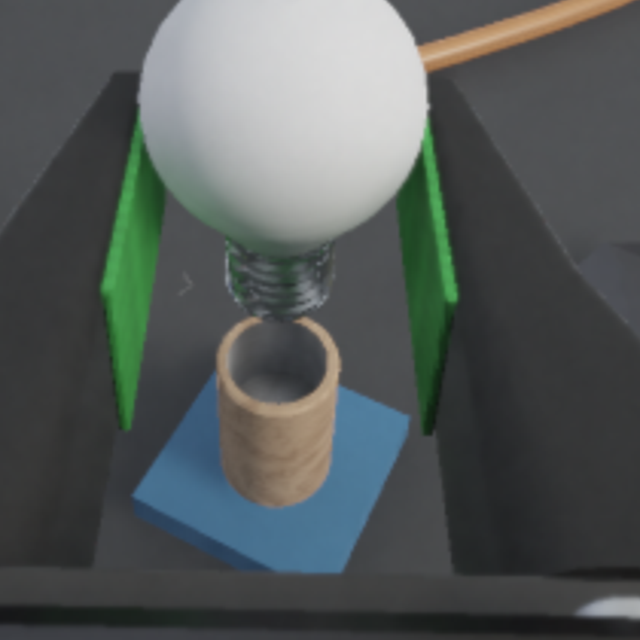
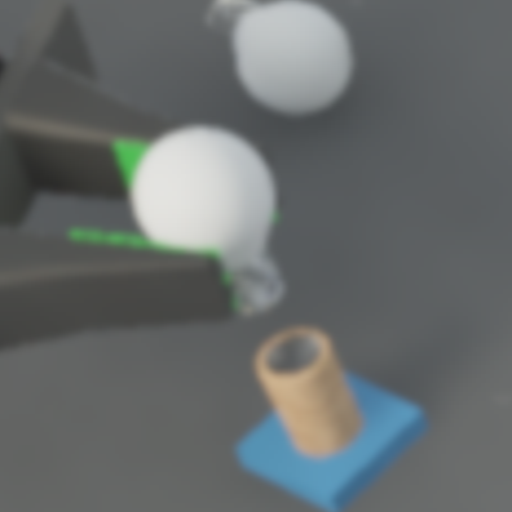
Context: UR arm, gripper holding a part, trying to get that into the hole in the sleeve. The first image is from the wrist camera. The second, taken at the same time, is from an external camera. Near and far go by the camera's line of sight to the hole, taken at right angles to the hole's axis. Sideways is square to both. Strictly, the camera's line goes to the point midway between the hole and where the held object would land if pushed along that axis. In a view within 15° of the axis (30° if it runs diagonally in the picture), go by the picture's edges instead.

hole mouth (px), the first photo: x=277, y=360
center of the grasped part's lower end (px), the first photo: x=279, y=280
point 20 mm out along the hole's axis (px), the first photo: x=280, y=257
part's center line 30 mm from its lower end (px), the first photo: x=283, y=81
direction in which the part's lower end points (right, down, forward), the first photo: [-0.02, 0.69, 0.72]
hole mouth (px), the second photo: x=293, y=355
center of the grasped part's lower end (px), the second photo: x=256, y=294
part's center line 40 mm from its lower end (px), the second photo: x=180, y=149
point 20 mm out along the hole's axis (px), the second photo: x=261, y=288
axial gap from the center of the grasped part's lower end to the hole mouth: 18.2 mm
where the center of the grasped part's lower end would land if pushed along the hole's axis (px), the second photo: x=285, y=354
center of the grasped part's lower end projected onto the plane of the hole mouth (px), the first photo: x=277, y=372

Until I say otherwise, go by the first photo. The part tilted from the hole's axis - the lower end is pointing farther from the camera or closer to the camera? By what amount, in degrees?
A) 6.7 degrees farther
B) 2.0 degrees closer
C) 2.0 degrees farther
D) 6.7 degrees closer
C

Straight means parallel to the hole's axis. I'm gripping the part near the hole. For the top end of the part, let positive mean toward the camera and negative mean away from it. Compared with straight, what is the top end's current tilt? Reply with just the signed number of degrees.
2.0

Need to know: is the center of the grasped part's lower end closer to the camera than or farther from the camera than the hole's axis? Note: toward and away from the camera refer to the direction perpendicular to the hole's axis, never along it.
closer

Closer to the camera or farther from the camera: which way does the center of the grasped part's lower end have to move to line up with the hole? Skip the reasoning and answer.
farther
